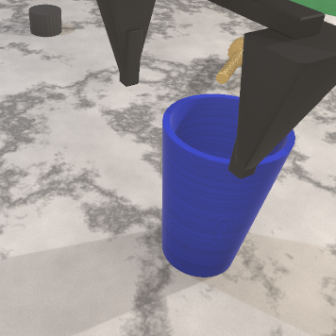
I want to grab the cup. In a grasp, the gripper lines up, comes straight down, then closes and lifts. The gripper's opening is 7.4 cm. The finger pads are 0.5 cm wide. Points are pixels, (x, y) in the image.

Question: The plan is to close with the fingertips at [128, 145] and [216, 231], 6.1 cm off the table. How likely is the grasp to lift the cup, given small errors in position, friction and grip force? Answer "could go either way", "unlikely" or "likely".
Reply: unlikely
